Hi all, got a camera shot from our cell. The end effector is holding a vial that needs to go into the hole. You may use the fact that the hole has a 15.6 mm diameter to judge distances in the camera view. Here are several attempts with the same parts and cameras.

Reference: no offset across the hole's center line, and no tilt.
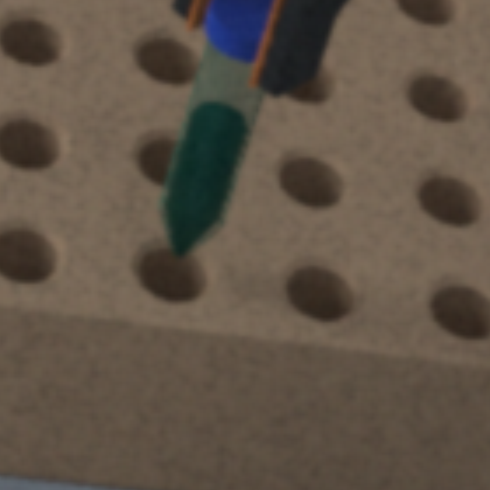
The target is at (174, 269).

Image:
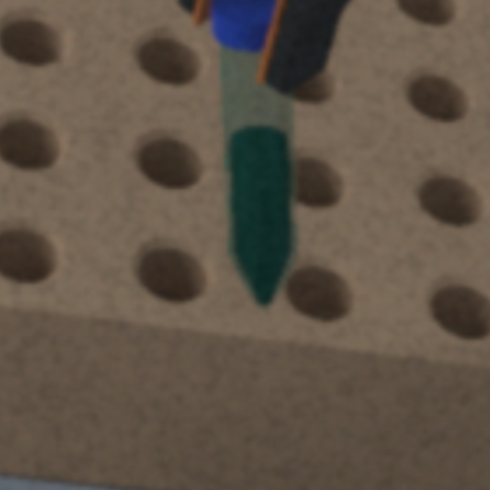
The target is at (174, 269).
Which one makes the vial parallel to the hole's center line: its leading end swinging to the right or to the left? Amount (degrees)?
17 degrees left

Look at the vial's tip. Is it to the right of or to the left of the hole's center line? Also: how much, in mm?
20.7 mm right

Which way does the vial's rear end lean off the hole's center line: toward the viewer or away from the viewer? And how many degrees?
10 degrees away

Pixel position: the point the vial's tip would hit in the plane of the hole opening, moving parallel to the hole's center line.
(252, 340)

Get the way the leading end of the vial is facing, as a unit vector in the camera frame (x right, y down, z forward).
[0.04, 0.92, 0.40]

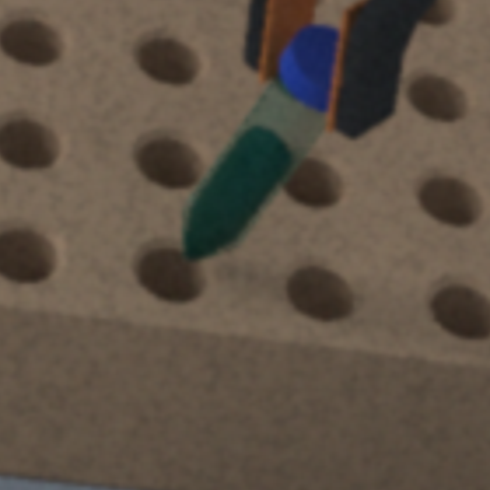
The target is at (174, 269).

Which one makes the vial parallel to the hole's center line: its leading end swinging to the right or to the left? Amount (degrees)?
12 degrees right

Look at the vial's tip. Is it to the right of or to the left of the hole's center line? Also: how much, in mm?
2.3 mm right

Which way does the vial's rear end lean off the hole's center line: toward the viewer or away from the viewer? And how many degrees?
3 degrees toward

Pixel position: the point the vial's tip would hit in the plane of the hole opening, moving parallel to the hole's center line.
(186, 264)

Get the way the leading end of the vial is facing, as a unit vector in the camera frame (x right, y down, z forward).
[-0.40, 0.67, 0.63]

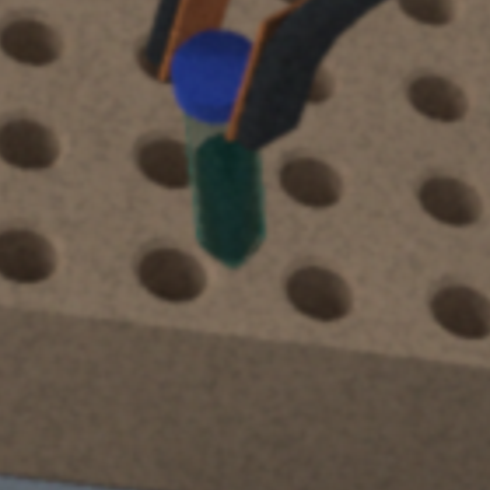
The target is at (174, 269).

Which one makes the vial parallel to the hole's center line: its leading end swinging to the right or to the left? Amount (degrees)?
12 degrees left

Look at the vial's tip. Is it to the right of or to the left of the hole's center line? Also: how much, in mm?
11.7 mm right

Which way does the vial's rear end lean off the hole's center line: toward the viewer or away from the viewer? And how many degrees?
15 degrees toward

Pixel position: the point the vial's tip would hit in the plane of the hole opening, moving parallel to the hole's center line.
(211, 330)

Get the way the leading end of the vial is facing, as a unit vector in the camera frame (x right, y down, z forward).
[0.05, 0.66, 0.75]
